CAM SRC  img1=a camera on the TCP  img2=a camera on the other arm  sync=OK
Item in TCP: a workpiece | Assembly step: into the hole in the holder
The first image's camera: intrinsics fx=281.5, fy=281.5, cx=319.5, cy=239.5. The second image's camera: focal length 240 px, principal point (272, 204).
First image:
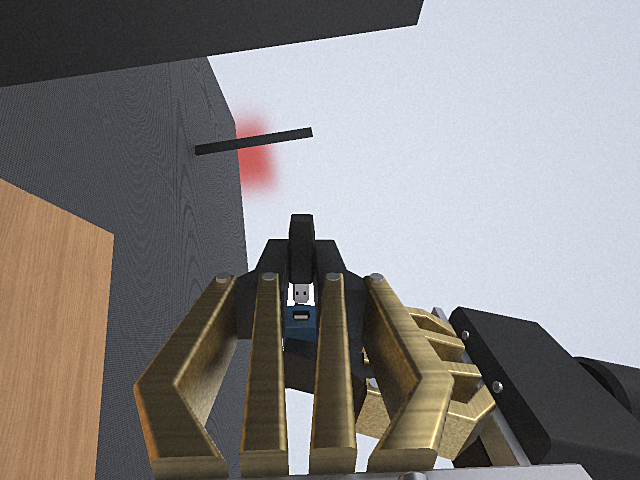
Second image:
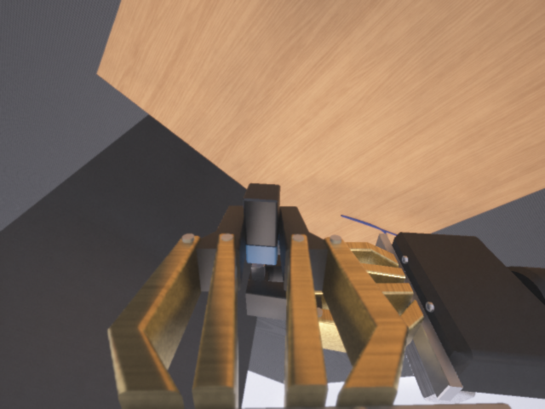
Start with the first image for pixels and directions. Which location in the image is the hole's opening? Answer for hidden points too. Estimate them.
(301, 315)

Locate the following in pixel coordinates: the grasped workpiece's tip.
(300, 298)

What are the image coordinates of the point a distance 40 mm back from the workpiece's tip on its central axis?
(301, 221)

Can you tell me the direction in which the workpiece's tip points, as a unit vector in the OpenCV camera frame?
[-0.04, 0.92, 0.40]

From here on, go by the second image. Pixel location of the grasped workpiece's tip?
(258, 262)

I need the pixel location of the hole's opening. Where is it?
(263, 253)

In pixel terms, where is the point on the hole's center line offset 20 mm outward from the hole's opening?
(263, 277)

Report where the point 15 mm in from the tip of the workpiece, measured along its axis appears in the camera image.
(259, 279)

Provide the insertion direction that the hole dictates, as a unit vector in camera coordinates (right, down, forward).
[0.01, -0.85, -0.53]

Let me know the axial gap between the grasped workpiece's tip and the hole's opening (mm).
7.8 mm

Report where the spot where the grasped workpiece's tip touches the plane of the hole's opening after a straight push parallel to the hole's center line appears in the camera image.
(258, 252)

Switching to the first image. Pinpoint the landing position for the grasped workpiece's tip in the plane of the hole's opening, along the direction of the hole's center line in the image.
(300, 311)

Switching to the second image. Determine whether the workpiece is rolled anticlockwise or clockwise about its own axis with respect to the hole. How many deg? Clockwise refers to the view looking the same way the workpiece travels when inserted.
clockwise, 0.9 degrees

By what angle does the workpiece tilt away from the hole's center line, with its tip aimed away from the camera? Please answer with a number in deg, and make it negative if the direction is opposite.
0.0

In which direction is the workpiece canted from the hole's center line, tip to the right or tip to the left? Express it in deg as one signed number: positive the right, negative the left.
0.0
